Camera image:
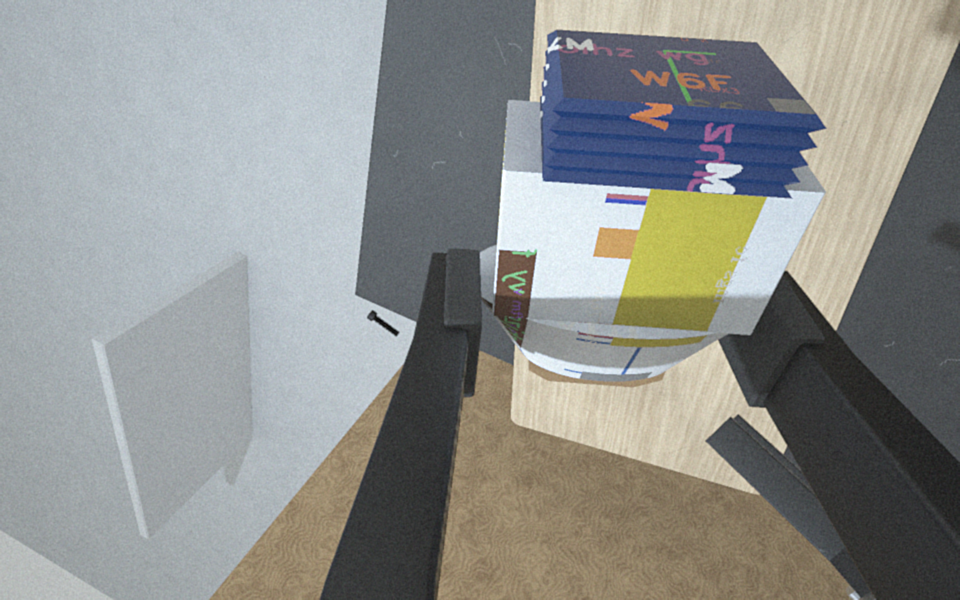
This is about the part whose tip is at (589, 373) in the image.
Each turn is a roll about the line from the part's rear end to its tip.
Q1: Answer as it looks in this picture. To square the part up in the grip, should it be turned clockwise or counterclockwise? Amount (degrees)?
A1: 5° counterclockwise
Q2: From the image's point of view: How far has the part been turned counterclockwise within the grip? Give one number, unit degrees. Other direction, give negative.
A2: -5
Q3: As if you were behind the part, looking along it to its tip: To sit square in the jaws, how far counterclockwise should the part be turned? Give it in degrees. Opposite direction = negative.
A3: 5
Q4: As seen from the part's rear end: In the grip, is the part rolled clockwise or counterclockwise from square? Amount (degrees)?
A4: 5° clockwise
